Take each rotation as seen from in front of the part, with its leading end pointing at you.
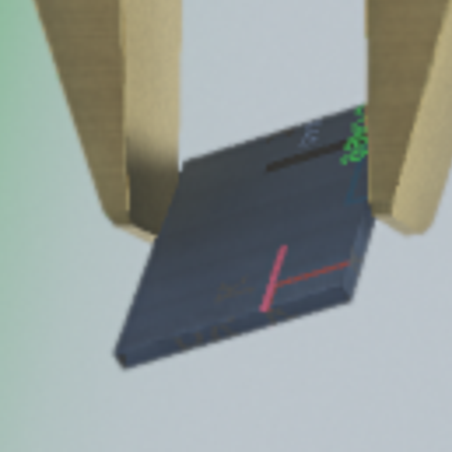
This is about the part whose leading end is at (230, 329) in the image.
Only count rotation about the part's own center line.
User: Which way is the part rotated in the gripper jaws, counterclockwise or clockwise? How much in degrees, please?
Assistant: 16.5° counterclockwise
